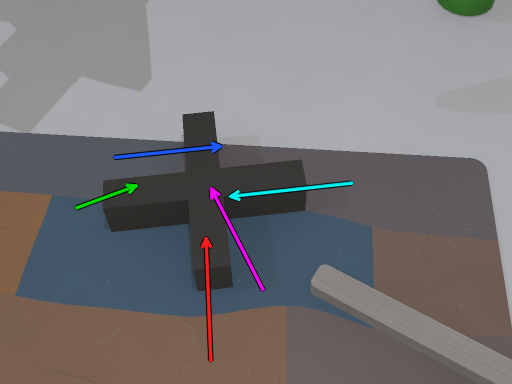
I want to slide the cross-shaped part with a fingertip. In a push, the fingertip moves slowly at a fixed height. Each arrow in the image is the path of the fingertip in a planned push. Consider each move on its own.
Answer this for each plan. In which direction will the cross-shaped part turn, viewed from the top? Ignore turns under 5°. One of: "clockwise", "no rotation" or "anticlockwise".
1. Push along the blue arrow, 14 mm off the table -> clockwise
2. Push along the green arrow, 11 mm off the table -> clockwise
